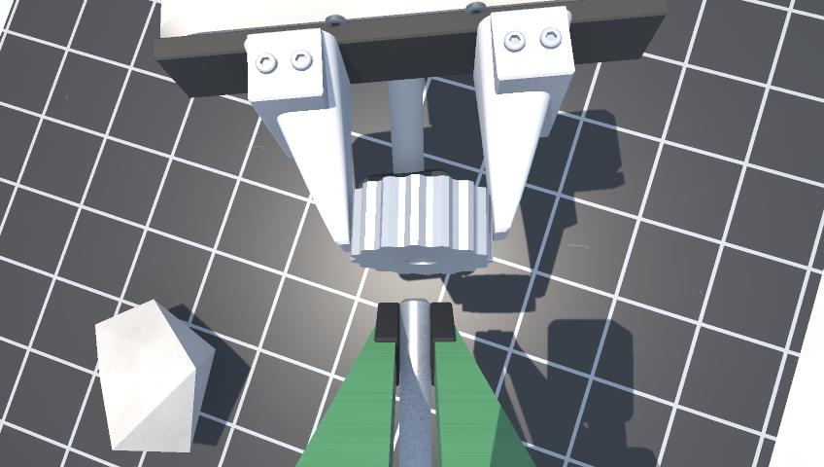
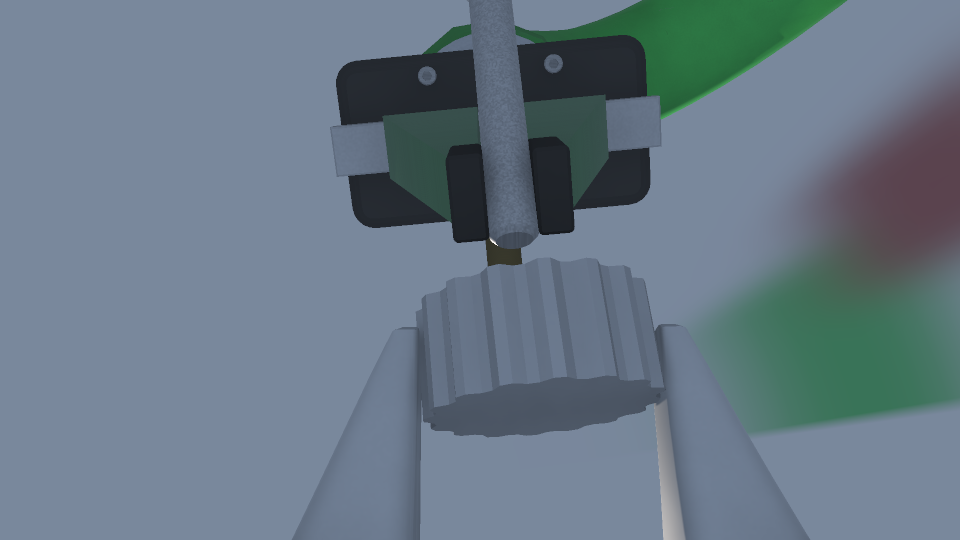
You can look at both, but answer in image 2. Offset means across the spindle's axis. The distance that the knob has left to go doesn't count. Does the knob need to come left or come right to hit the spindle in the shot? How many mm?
Left, 1.3 mm

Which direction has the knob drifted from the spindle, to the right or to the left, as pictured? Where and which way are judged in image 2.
It has drifted to the right.

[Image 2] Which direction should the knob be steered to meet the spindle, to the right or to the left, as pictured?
It should be steered to the left.

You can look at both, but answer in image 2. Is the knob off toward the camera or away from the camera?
away from the camera
